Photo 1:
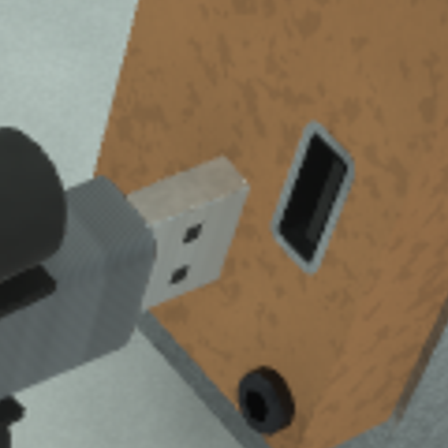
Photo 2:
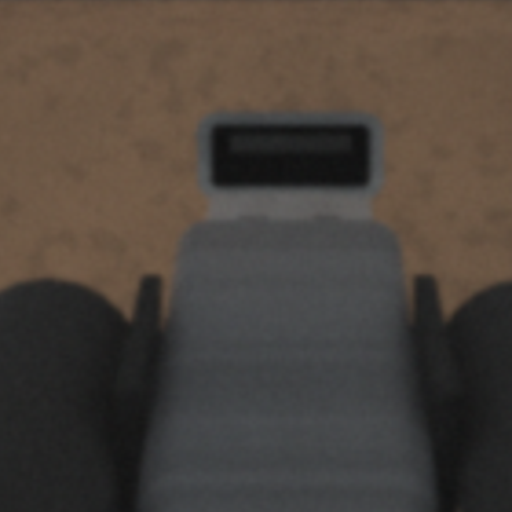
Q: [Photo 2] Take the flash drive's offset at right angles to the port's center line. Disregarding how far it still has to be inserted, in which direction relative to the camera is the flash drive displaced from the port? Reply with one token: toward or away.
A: away

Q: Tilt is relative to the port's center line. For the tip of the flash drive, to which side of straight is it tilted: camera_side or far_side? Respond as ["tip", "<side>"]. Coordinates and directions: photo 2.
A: ["tip", "camera_side"]
